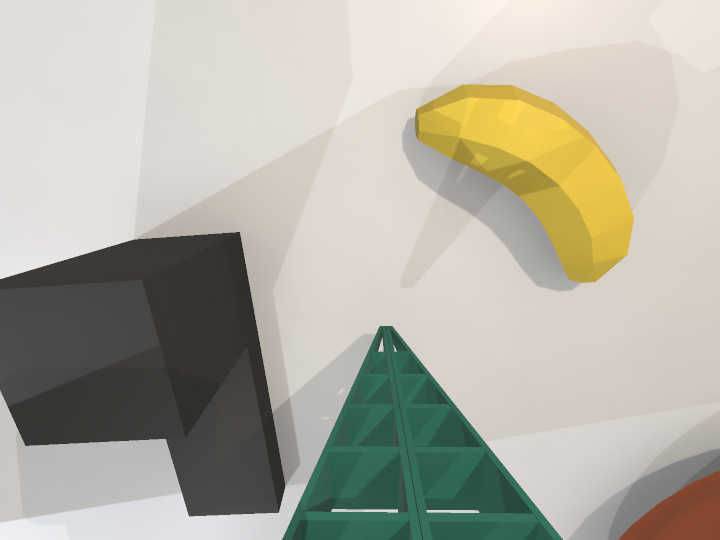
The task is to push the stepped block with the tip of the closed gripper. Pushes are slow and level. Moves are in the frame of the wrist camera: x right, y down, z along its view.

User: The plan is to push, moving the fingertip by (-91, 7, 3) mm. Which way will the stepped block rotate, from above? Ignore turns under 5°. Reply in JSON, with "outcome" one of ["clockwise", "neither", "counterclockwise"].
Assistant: {"outcome": "neither"}

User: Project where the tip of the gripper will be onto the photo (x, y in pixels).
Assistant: (200, 343)

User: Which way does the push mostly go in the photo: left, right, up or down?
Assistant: left

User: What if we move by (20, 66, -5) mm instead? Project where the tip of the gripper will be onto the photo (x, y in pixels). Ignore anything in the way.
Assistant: (428, 473)

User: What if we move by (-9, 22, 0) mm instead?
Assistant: (366, 376)
